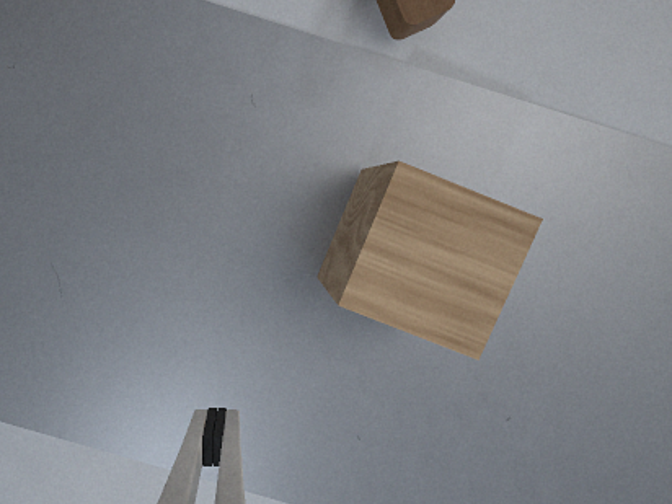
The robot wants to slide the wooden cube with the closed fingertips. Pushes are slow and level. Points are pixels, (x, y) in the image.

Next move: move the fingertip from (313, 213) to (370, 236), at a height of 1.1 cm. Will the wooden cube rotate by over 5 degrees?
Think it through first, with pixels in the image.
In the image, it goes mostly right.
The center of mass is at (412, 252). Projected to the push's height, it's at (398, 247).
The push's line passes through the center of mass.
Pushing right, through the center of mass, slides it with almost no turn.
Answer: No.
